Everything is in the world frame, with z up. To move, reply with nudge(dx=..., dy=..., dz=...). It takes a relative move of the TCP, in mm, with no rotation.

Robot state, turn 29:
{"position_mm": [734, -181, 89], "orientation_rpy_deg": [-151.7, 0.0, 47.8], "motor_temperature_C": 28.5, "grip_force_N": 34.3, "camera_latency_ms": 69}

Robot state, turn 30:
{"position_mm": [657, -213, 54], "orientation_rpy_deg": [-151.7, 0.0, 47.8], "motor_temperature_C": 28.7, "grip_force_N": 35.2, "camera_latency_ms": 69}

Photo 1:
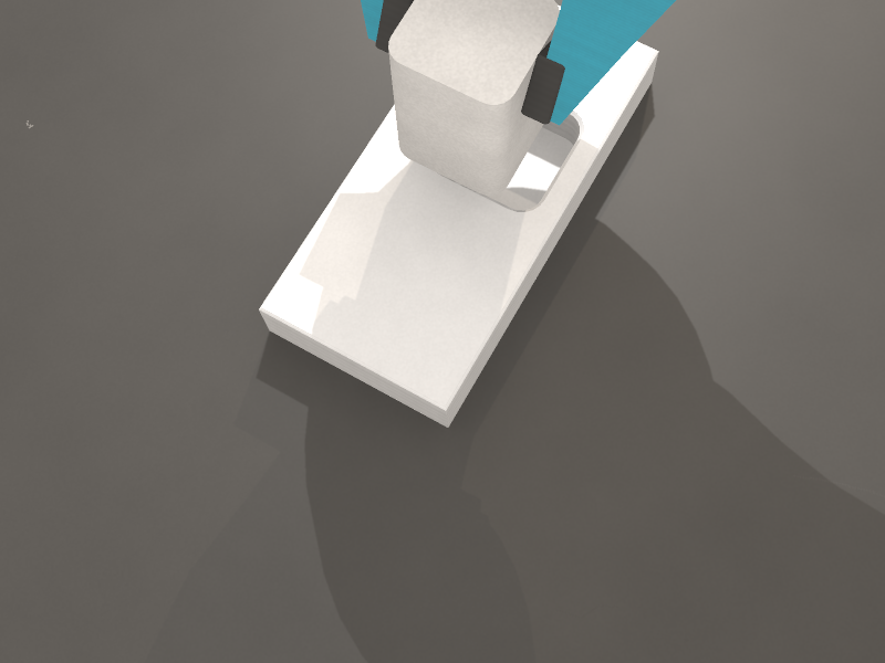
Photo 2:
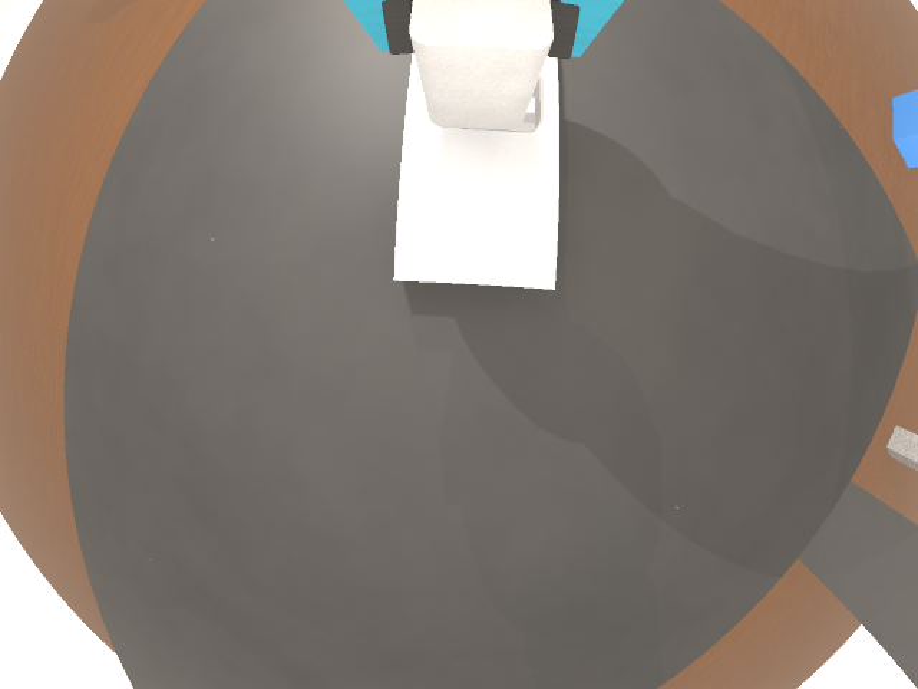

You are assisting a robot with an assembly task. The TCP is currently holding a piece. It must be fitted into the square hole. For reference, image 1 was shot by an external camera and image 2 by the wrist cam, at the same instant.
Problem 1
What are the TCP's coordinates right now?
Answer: [657, -213, 54]
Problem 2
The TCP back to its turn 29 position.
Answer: nudge(dx=77, dy=32, dz=35)
